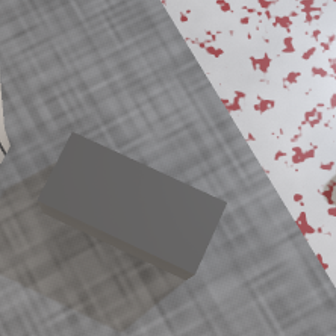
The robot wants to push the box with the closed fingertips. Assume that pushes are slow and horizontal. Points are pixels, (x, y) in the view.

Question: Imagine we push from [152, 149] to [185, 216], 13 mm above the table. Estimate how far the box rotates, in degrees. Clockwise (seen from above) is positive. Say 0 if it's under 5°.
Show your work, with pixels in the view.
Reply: In the view, it goes mostly down.
The center of mass is at [130, 208].
The push's line passes right of the center of mass.
Pushing down, right of the center of mass, turns it clockwise.
Answer: 21
